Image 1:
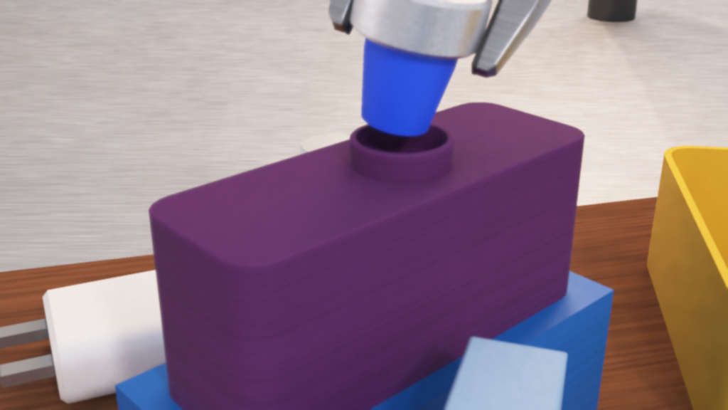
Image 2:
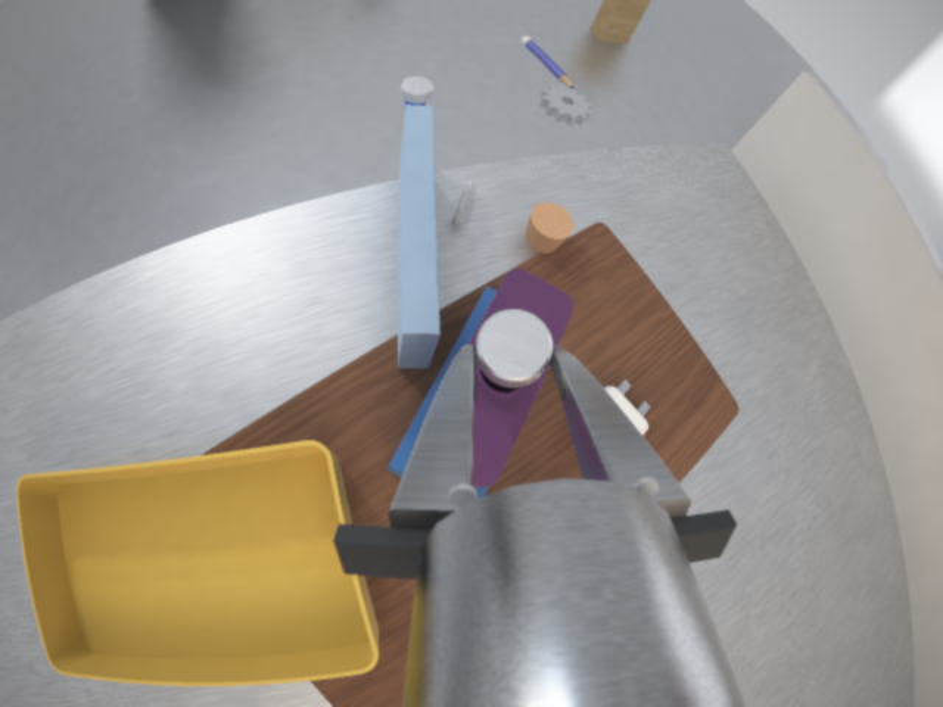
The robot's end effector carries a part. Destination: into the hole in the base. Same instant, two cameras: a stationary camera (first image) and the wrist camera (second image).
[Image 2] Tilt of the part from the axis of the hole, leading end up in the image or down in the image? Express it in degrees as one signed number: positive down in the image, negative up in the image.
-1
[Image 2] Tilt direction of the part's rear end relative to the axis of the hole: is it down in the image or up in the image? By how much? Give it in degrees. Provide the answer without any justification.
down, 1°
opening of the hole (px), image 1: (401, 136)
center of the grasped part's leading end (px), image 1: (394, 120)
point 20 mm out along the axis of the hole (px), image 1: (403, 50)
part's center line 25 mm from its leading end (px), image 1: (419, 14)
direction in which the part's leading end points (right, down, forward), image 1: [-0.19, 0.86, 0.47]
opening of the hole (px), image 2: (503, 370)
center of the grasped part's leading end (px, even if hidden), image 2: (508, 367)
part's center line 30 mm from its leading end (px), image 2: (514, 345)
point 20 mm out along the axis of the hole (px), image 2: (515, 356)
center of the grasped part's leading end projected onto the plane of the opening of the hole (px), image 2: (506, 369)
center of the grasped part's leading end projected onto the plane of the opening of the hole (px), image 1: (394, 136)
